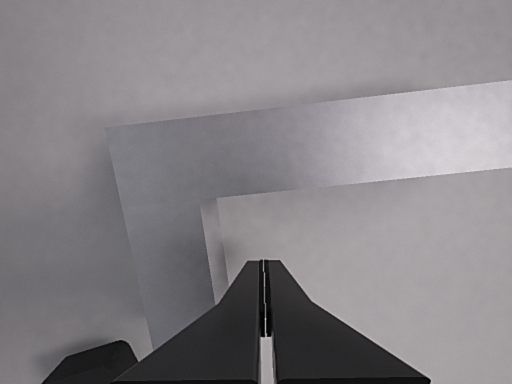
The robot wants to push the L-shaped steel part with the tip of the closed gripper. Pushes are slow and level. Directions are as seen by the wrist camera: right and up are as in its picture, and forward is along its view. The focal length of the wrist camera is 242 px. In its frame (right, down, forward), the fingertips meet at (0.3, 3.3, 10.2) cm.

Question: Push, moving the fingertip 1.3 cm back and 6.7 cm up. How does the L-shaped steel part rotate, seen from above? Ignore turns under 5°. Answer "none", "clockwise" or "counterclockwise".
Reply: none

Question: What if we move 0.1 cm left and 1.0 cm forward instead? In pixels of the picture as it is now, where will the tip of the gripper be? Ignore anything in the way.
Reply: (261, 263)

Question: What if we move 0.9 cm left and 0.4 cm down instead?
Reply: (242, 279)
